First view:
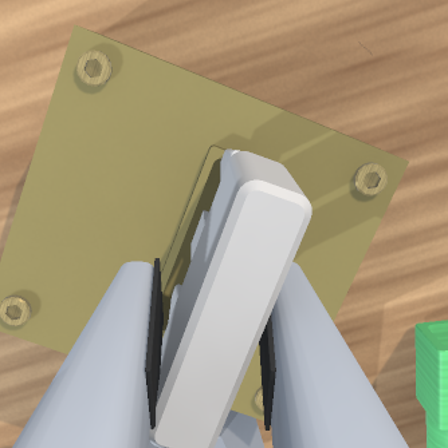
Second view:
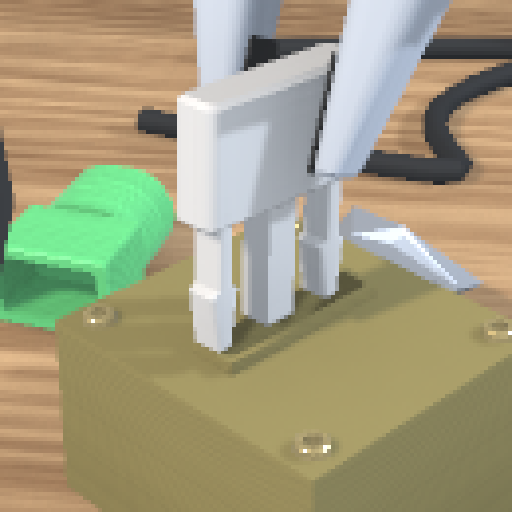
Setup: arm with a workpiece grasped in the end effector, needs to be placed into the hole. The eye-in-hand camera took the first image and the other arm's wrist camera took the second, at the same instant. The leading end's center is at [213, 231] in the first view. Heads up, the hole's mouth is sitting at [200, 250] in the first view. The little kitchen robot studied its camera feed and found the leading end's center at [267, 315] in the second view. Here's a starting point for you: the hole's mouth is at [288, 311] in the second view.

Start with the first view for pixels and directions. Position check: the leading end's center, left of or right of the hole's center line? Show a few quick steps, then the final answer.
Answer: Leading end at [213, 231], hole at [200, 250]
Gap along the axis ≈ 0.8 mm
Pushed straight in, it lands at [212, 230]
Its miss has a component of 13.0 px right
Scale that way ≈ 5.42 px/mm
Offset = 13.0 / 5.42 = 2.4 mm
Answer: Right
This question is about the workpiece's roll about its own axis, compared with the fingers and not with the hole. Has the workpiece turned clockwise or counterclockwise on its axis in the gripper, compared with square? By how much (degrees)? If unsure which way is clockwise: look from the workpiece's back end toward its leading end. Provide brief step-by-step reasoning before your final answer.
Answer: Across its leading end, its midline runs from [197, 226] to [228, 237]
Square in the fingers, that would run from [196, 231] to [229, 231]
So it's rolled about 20° clockwise
Answer: 20 degrees clockwise
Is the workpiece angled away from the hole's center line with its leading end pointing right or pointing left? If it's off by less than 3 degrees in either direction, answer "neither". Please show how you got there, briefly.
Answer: Leading end at [213, 231]
30 mm back along its center line: [219, 287]
If it were straight, that would be at [220, 278]
The difference has a component of 0.4 px left
At about 7.01 px/mm, that's 0.4 / 7.01 = 0.1 mm
Its back end leans asin(0.1 / 30) = 0° that way
Answer: neither
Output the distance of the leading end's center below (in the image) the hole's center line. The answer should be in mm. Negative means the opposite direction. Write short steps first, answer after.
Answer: Leading end at [213, 231], hole at [200, 250]
Gap along the axis ≈ 0.8 mm
Pushed straight in, it lands at [212, 230]
Its miss has a component of 20.0 px up in the image
Scale that way ≈ 5.27 px/mm
Offset = 20.0 / 5.27 = 3.8 mm
Answer: -3.8
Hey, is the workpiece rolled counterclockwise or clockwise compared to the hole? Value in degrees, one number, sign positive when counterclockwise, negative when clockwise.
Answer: +2
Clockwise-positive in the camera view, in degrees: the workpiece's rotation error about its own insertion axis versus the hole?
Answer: -2°
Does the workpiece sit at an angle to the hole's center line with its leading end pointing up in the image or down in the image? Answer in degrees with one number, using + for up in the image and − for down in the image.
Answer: +3
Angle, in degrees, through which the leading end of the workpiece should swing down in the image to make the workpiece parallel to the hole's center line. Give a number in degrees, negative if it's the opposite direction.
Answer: +3
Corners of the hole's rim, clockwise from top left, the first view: [216, 156], [253, 170], [185, 338], [149, 325]
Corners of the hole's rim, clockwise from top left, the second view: [203, 340], [339, 269], [368, 283], [231, 357]
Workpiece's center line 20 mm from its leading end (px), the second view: [270, 213]
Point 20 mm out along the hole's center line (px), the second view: [289, 212]
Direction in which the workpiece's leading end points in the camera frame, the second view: [-0.03, 0.91, 0.41]
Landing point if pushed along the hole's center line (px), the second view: [267, 318]
